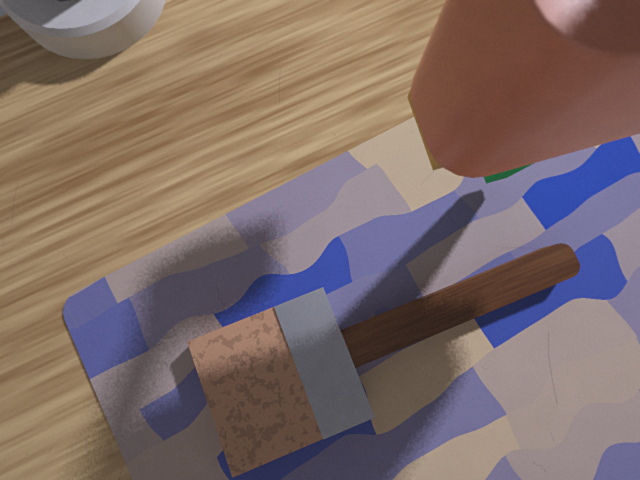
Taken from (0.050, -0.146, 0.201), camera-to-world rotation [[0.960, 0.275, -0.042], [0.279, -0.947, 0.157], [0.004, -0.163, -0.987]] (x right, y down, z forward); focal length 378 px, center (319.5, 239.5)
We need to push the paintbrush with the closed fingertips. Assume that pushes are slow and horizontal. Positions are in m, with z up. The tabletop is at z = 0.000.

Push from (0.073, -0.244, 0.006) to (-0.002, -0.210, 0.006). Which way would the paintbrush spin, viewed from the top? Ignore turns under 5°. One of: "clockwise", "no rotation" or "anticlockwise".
clockwise
